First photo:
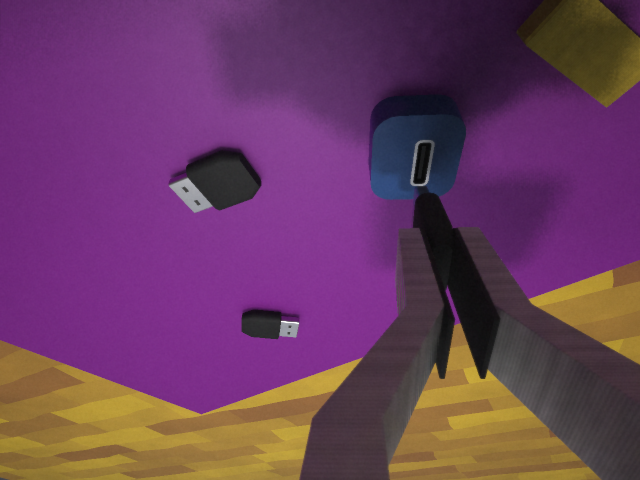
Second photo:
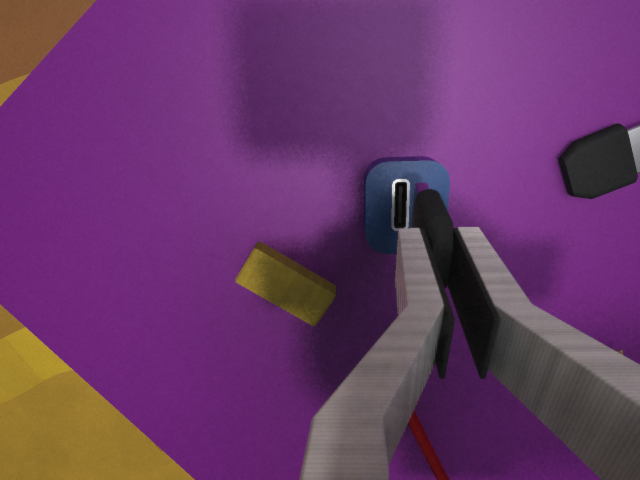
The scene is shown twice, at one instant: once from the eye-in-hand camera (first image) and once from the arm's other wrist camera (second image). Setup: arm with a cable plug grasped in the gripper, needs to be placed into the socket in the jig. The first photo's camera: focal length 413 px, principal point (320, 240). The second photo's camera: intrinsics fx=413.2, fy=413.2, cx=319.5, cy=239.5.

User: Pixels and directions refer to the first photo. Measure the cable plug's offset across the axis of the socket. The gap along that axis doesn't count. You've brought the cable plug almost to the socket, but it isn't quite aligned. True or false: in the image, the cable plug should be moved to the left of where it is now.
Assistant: False
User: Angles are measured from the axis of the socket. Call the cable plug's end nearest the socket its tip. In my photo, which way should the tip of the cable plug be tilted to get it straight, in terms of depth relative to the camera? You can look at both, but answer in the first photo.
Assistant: Toward the camera
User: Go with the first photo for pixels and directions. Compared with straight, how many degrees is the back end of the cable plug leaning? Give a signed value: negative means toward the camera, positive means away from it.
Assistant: -14.0°
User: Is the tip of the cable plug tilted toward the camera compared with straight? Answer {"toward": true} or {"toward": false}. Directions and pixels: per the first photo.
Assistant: {"toward": false}
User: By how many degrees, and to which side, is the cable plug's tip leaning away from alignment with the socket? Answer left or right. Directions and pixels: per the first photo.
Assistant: 3.9 degrees, left
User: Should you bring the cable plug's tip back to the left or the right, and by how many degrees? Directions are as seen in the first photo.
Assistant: The right, 3.9°
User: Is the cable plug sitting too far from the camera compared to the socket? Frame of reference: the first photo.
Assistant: Yes
